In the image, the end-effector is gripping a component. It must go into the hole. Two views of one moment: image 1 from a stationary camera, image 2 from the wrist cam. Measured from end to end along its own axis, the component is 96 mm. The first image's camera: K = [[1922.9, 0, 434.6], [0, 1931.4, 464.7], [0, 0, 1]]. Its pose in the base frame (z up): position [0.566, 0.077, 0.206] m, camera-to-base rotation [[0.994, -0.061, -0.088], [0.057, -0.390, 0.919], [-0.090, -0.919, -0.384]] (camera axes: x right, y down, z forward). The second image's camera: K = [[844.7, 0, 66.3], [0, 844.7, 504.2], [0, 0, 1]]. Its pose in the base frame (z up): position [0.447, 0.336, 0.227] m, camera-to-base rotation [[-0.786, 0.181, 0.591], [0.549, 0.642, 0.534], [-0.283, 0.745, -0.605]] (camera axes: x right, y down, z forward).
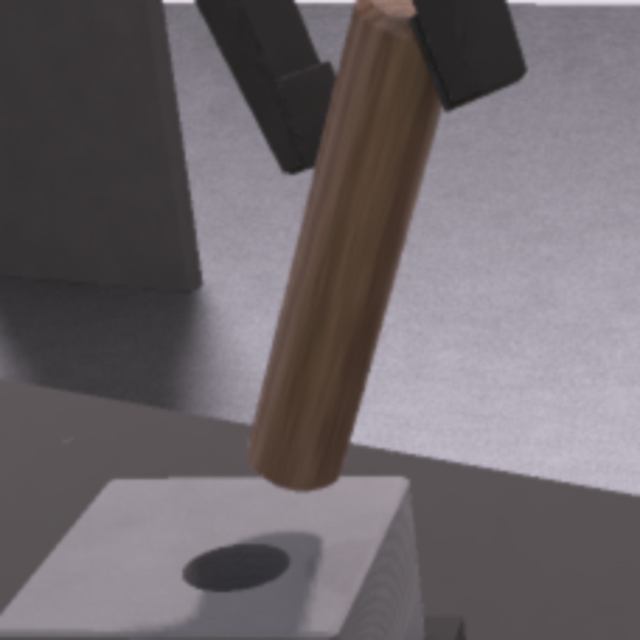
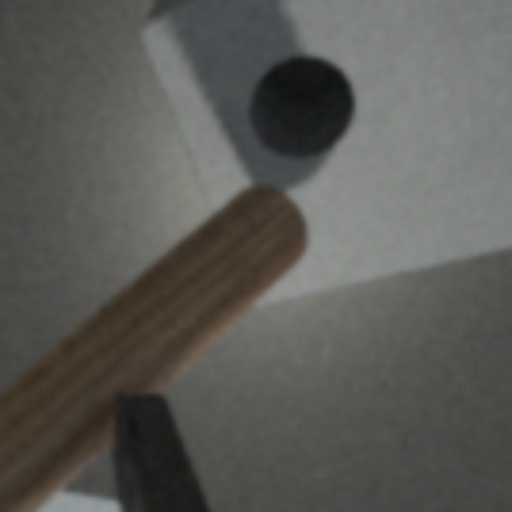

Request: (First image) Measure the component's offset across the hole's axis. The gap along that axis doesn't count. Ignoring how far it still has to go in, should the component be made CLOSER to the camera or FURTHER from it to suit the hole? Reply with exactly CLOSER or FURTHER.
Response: CLOSER

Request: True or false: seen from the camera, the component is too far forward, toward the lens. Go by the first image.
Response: False

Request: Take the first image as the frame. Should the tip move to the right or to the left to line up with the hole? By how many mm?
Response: left, 13.1 mm

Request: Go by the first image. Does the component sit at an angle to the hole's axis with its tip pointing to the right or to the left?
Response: left

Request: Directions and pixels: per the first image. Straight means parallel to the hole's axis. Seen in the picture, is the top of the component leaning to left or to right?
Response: right

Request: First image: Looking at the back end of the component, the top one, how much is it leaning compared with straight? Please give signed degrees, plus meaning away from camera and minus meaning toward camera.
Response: -16°

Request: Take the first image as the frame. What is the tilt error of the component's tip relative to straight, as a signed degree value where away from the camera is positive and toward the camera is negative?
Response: +16°
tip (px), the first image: (292, 467)
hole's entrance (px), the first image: (236, 567)
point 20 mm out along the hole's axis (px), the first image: (222, 469)
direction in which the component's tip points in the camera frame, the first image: [-0.25, 0.79, 0.56]
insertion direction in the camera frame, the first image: [0.09, 0.92, 0.38]
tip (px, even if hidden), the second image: (271, 224)
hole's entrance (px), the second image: (301, 109)
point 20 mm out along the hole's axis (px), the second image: (288, 159)
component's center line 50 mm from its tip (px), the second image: (125, 355)
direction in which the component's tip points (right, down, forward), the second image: [0.64, -0.62, 0.46]
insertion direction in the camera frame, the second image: [0.28, -0.74, 0.60]
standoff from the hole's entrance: 13.7 mm
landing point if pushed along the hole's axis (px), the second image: (280, 190)
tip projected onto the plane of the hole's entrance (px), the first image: (300, 532)
